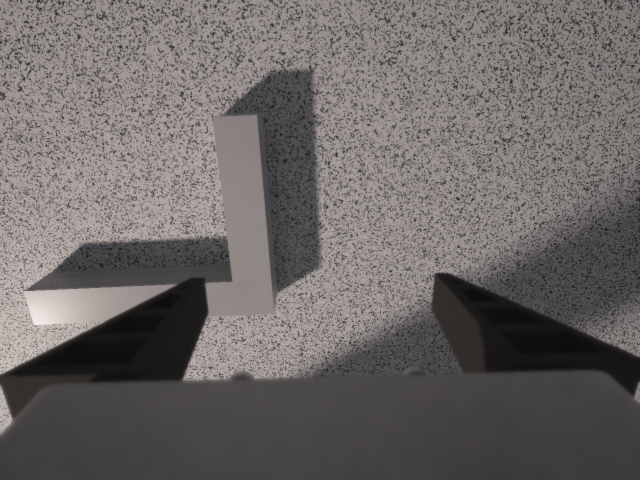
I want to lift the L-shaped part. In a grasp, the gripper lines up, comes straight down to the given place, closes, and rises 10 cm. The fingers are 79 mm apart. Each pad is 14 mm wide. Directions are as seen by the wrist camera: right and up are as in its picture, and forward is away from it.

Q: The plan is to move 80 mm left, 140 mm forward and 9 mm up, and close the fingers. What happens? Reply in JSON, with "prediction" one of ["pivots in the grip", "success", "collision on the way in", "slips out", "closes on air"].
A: {"prediction": "collision on the way in"}

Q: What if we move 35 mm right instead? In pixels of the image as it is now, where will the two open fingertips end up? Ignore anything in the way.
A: [307, 295] and [532, 290]

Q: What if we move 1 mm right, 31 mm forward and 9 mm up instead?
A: [230, 264] and [415, 261]

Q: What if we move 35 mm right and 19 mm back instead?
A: [304, 302] and [563, 297]

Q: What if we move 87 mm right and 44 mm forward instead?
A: [425, 282] and [596, 278]

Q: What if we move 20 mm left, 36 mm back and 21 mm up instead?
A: [89, 233] and [394, 228]

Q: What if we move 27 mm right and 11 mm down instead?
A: [283, 327] and [508, 322]

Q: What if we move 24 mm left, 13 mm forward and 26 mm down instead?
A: [153, 360] and [361, 355]

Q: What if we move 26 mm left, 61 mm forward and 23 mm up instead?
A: [187, 231] and [346, 228]
